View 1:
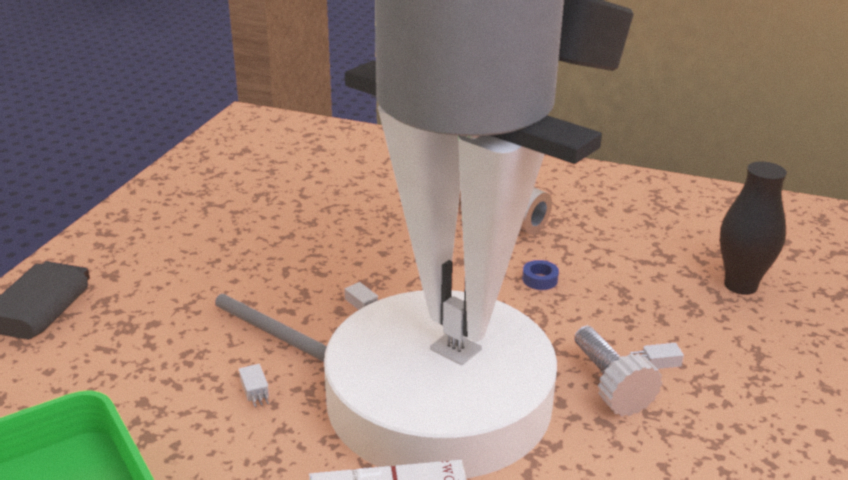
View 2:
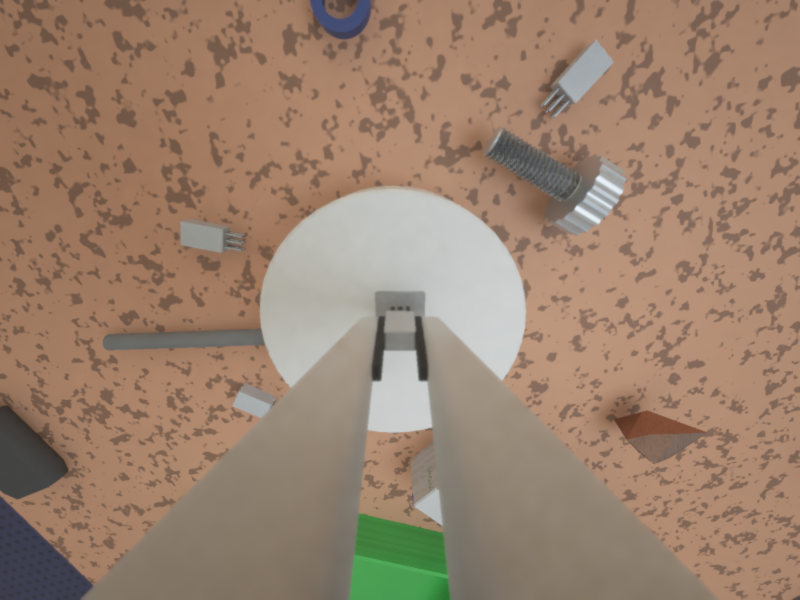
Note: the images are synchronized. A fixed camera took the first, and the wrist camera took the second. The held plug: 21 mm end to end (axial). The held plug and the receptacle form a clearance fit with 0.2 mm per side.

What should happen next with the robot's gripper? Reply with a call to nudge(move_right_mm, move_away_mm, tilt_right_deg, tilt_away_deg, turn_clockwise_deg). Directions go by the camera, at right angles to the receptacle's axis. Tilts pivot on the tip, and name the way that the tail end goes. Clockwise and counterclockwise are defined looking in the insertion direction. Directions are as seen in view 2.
nudge(0.1, 0.0, 0, 0, 0)
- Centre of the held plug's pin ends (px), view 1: [455, 346]
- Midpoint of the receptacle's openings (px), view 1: [455, 346]
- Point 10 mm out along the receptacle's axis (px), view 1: [456, 326]
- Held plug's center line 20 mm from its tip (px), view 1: [457, 305]
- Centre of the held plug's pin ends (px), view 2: [400, 312]
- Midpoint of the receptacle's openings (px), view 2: [400, 312]
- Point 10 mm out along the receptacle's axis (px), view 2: [400, 324]
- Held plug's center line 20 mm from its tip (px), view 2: [399, 339]
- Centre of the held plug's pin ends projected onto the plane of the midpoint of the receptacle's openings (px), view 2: [400, 311]
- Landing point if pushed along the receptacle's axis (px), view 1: [455, 346]
